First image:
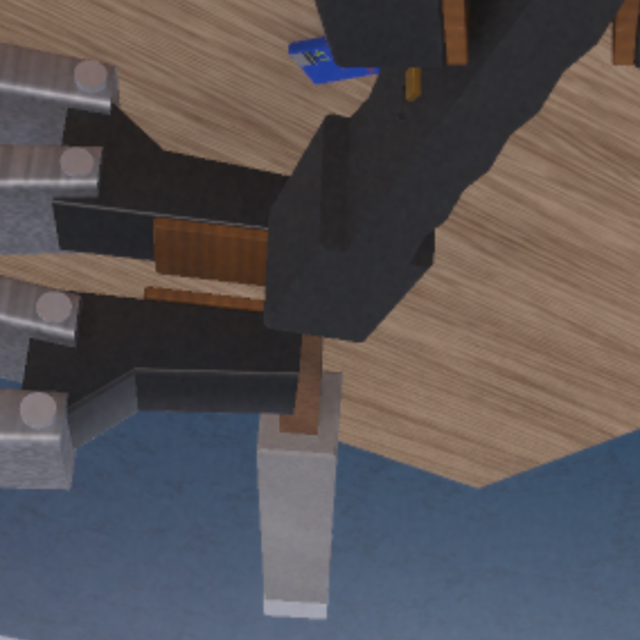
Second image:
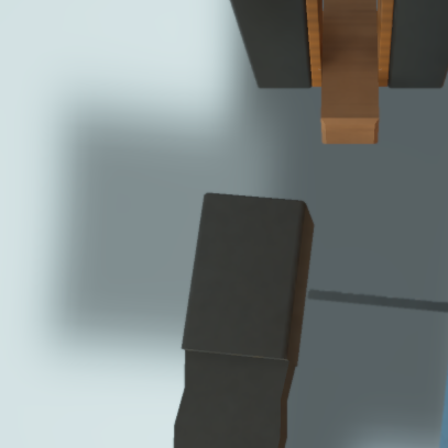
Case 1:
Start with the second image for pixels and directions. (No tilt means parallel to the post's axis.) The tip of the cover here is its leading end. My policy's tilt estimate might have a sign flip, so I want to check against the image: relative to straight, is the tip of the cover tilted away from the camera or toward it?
The tip is tilted toward the camera.
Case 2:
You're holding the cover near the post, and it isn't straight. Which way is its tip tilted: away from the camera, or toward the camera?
toward
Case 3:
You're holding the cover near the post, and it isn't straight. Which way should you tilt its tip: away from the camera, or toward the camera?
away
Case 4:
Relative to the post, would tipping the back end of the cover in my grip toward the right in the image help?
Yes
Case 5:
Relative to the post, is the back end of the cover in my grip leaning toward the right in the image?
No
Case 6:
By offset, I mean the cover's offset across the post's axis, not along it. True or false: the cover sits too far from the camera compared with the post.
True
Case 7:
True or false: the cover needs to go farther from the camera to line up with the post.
False
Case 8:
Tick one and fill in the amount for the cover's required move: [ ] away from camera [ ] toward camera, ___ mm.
Toward camera, 4 mm
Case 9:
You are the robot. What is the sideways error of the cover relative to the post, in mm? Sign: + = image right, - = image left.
-14 mm
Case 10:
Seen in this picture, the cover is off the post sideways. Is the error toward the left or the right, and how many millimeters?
Toward the left, 14 mm
